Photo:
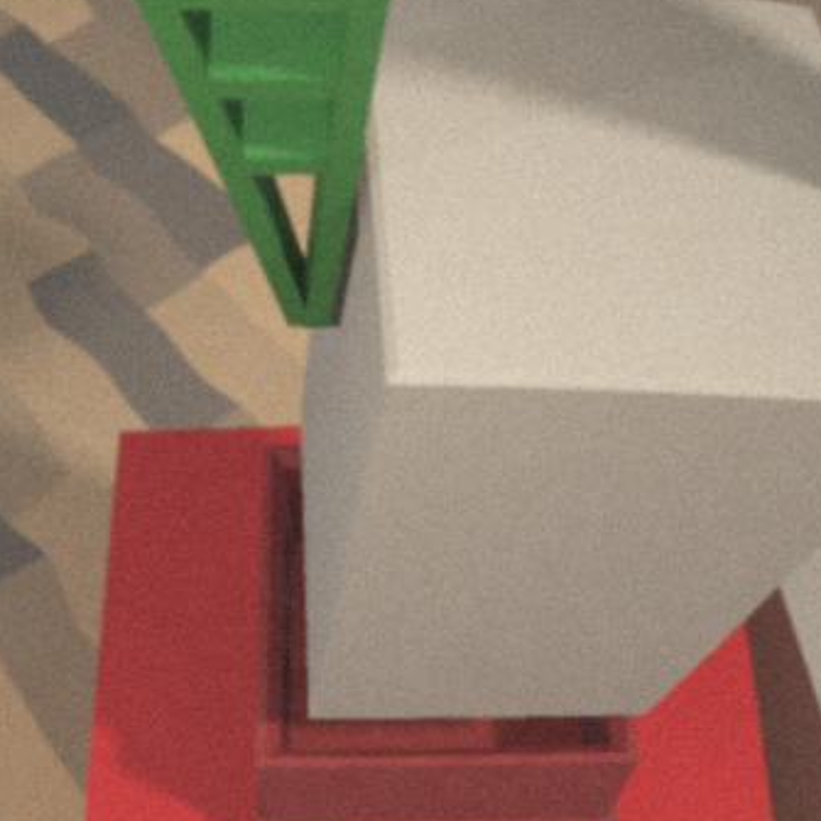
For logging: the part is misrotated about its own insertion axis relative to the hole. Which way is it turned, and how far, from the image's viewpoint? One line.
counterclockwise 2 degrees
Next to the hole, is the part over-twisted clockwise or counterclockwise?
counterclockwise
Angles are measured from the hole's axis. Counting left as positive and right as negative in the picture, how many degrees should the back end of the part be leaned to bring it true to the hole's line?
7°
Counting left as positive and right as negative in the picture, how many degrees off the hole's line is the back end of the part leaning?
-7°
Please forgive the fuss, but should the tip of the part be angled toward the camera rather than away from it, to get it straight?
Yes
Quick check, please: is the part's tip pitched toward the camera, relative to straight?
No
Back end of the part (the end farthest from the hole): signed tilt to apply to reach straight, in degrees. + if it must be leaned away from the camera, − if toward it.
5°
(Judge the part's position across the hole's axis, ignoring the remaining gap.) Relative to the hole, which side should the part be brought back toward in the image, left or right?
Left
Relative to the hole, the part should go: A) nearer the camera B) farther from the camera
B
